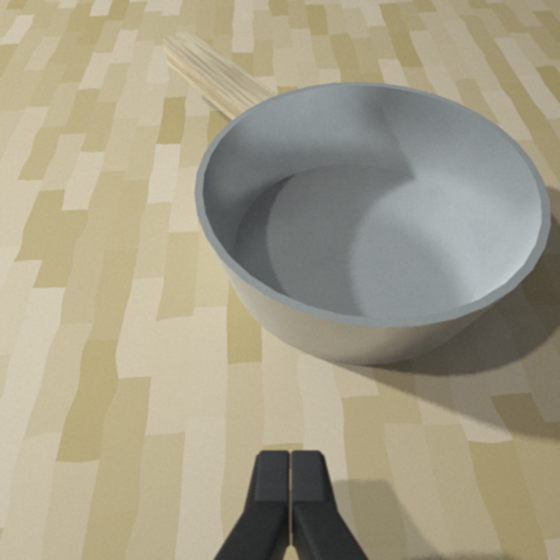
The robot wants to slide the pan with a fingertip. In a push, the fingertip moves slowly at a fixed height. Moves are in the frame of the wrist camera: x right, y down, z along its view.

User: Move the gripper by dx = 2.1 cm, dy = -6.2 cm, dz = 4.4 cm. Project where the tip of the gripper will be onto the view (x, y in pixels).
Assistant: (339, 272)

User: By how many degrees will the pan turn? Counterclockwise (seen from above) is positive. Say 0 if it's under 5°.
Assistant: 0
